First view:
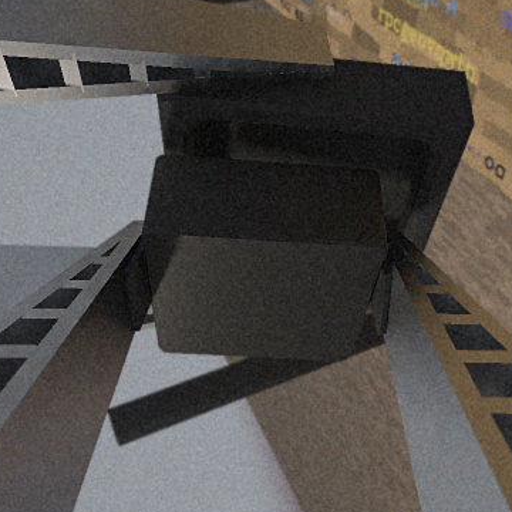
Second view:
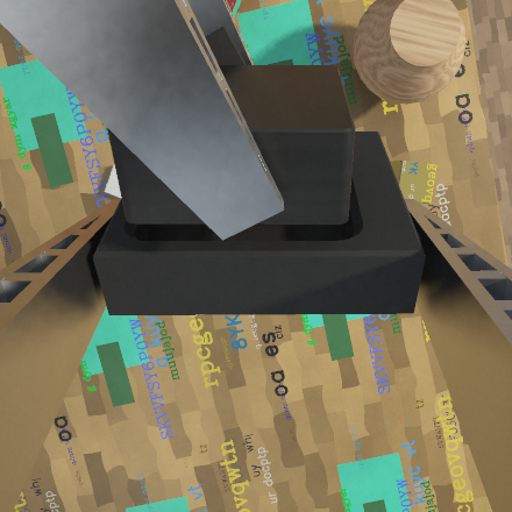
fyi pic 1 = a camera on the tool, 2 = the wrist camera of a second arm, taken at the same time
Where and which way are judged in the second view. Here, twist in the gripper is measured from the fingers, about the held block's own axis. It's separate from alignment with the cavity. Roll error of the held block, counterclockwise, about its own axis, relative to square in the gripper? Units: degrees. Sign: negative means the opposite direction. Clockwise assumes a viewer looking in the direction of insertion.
-4.3
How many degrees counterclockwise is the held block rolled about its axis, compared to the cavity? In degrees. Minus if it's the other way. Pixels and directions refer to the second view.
-1.3
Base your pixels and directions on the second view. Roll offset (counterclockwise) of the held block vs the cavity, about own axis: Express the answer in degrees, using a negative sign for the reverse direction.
-1.3
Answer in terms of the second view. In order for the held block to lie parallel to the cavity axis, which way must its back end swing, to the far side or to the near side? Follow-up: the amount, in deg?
near side, 3.0°
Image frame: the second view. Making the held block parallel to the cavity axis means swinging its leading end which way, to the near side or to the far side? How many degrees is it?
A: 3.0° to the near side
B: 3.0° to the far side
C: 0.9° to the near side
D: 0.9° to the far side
B
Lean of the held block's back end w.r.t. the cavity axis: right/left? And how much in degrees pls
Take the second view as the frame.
left, 0.2°
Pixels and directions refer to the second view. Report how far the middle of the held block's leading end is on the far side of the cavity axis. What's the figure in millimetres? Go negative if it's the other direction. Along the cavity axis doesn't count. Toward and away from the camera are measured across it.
-9.4
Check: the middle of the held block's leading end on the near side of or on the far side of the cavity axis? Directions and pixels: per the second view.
near side
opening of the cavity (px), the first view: (304,216)
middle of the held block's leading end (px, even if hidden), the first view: (263,232)
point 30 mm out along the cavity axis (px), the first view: (297,322)
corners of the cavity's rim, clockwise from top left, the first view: (190,123), (437,147), (388,285), (202,269)
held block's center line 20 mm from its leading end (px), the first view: (260,302)
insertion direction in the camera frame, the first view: [0.05, -0.81, 0.59]
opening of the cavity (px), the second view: (248,179)
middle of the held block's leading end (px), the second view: (245,176)
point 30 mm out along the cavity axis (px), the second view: (243,66)
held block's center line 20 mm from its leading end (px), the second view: (241,95)
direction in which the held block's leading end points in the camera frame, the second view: [0.00, 0.83, 0.55]
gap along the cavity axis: 6.1 mm
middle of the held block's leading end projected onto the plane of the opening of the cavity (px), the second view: (246,197)
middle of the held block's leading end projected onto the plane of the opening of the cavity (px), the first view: (265,212)
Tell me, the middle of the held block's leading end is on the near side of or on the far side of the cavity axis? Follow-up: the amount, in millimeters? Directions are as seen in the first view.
near side, 0.2 mm
